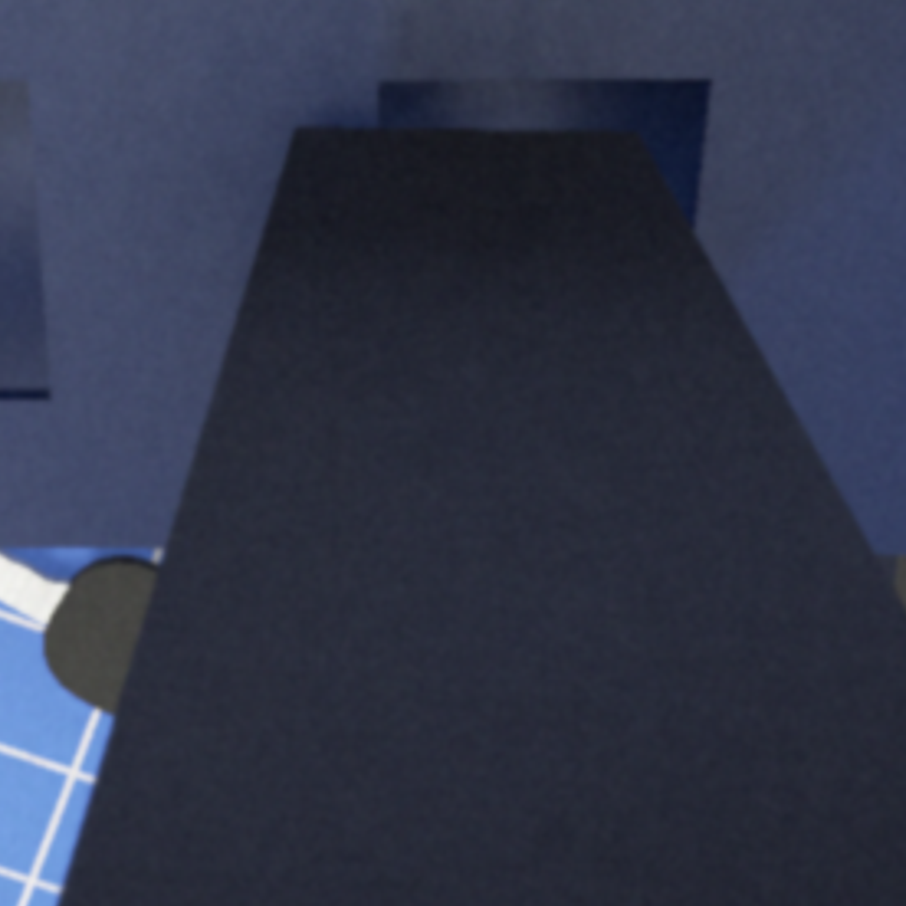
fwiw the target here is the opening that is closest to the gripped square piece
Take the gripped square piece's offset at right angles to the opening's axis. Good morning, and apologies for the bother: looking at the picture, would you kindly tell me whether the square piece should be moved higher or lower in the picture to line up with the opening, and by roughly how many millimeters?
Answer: Higher, by 2.3 mm

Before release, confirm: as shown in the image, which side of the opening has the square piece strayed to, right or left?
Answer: Left

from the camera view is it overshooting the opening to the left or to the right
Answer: to the left

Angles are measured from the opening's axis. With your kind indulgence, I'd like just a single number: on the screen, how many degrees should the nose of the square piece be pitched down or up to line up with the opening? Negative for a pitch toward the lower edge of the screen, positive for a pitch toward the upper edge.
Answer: -3°

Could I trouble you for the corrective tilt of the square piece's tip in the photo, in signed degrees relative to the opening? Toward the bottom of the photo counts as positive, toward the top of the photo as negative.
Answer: +3°

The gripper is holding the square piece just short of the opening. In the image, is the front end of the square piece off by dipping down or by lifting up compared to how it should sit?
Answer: up

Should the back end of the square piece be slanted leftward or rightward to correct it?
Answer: It should be slanted rightward.
